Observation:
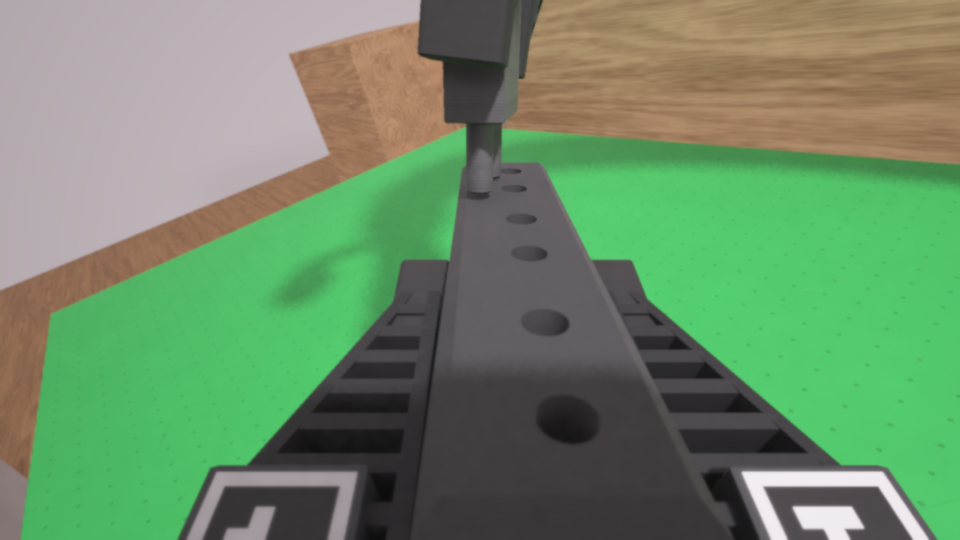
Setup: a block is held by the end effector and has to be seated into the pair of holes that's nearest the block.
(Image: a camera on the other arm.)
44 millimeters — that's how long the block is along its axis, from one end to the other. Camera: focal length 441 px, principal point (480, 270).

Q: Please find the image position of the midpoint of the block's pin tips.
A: (484, 183)
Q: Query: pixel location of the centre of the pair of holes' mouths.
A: (512, 179)
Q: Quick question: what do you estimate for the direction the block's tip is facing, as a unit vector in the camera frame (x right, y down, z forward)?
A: [-0.01, 0.91, 0.41]
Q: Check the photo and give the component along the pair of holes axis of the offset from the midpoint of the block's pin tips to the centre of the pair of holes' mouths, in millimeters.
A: 1.1
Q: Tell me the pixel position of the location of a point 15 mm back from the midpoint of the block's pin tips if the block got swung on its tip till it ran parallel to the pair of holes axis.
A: (485, 122)
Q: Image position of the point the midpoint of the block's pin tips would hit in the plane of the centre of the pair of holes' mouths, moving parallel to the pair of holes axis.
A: (484, 187)
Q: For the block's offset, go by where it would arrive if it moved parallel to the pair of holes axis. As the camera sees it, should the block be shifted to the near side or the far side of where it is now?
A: the far side
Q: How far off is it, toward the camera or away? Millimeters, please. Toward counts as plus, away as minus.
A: +8.2 mm
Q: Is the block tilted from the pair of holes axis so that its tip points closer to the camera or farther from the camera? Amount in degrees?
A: 4 degrees closer
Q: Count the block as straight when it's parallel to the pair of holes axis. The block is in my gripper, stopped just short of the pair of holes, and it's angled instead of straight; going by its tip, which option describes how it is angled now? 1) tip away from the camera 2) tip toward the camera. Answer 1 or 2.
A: 2
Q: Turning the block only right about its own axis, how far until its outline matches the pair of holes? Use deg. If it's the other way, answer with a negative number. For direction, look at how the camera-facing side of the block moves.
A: 9
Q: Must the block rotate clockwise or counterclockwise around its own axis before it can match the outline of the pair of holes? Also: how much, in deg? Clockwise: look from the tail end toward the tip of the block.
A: 9 degrees counterclockwise
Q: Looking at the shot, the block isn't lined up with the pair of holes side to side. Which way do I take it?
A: Right
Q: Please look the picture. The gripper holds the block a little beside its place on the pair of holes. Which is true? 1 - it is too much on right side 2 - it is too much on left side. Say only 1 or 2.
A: 2
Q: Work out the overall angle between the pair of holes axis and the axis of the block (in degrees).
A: 4
